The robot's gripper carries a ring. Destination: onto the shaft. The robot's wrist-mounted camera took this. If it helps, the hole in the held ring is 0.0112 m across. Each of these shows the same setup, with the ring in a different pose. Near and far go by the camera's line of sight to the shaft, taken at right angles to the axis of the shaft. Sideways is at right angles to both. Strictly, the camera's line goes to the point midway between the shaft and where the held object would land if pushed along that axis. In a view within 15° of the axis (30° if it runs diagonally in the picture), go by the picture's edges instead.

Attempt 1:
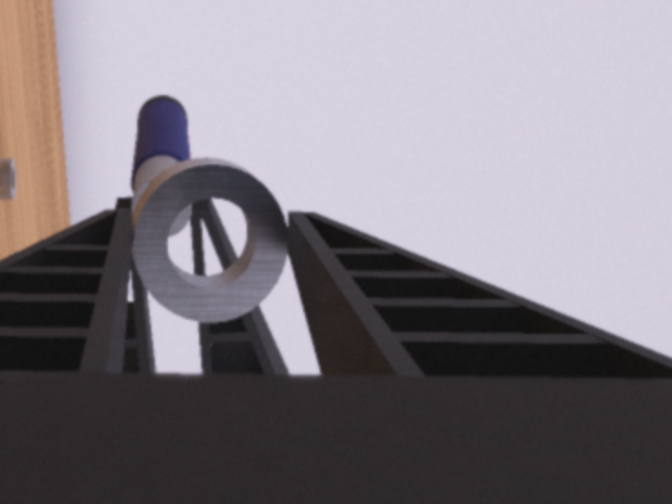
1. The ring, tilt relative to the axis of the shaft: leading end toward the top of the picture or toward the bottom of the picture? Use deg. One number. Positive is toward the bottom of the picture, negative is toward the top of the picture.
+4

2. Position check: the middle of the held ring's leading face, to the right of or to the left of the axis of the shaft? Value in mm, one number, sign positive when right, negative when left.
+5.7

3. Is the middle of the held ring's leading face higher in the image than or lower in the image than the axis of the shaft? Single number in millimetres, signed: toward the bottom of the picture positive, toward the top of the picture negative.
-3.3

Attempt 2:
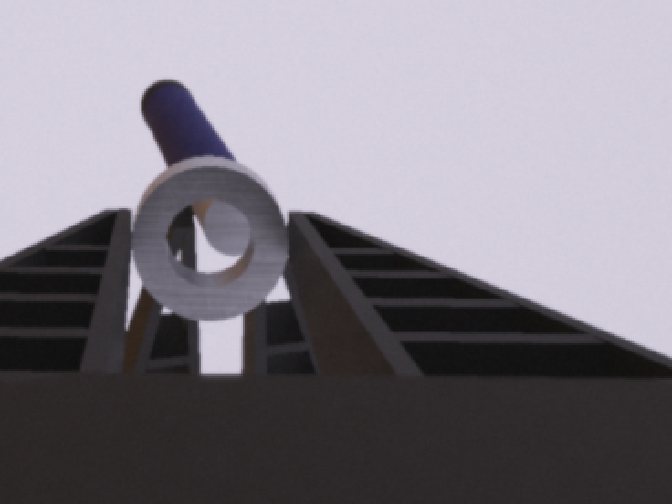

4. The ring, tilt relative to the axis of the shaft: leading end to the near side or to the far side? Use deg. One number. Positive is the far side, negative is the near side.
+7

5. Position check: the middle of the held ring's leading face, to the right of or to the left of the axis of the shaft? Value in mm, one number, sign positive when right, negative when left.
-3.7

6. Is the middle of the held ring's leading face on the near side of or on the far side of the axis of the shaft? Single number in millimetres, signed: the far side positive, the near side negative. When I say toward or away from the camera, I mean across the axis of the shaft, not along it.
-5.2

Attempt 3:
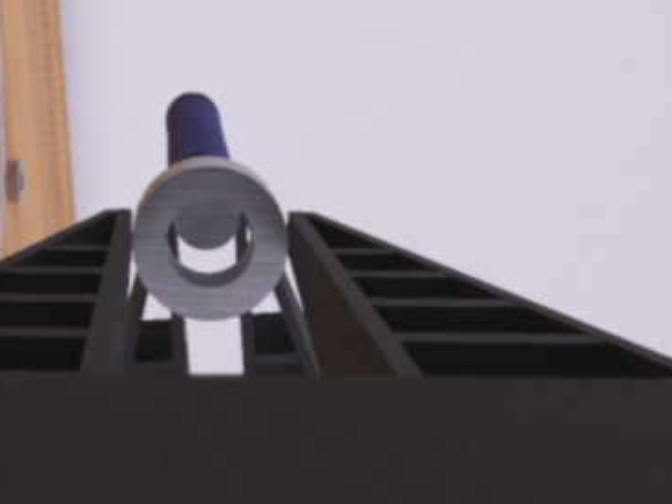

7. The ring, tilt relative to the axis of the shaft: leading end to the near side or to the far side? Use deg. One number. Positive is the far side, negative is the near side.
0

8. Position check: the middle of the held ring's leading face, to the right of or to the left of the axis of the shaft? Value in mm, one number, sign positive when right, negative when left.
0.0

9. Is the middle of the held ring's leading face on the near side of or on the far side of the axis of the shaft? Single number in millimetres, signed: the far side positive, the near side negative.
0.0
